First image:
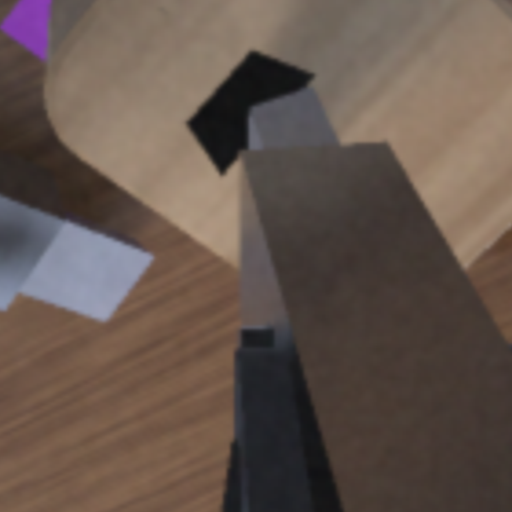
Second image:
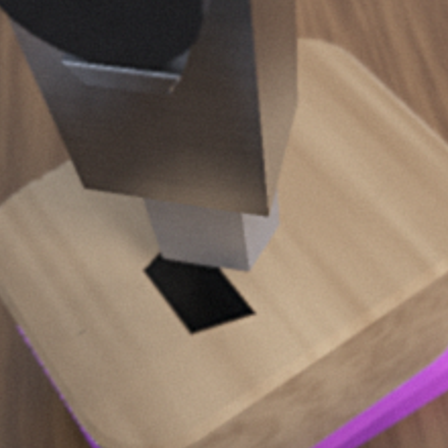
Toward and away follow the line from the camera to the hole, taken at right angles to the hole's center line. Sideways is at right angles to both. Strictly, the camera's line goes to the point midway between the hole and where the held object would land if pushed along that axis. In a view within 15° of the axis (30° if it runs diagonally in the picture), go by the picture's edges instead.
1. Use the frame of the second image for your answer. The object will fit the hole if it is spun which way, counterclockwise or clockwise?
clockwise
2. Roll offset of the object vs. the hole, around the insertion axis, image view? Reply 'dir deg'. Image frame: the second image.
ccw 43
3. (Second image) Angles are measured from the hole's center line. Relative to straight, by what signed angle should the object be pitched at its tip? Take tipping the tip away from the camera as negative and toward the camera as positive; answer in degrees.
+2°
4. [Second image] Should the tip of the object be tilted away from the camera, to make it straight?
No
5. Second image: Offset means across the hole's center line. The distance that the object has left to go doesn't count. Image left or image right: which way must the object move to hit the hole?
Image left
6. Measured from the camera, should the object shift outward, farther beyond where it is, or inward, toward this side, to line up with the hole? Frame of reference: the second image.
Inward
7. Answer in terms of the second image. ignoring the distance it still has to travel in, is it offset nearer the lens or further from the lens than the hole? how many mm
further from the lens, 2 mm
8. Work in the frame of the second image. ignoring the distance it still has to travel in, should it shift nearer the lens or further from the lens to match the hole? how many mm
nearer the lens, 2 mm
